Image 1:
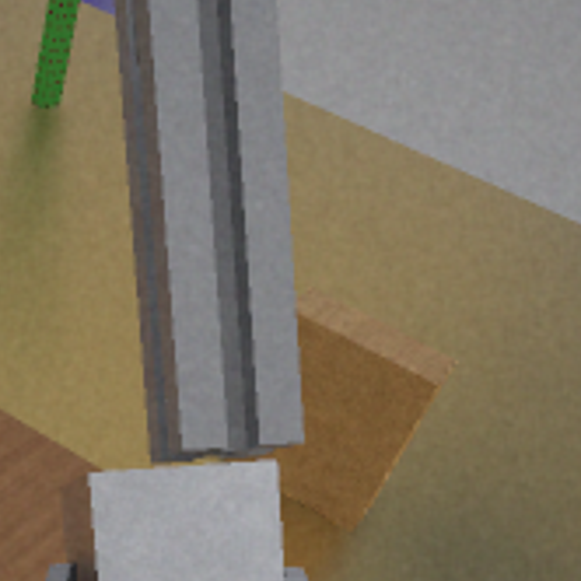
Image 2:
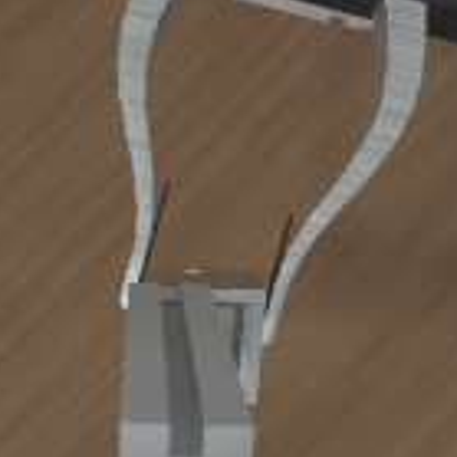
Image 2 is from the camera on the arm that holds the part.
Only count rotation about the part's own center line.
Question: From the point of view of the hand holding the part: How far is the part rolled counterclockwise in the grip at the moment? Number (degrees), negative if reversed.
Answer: 0
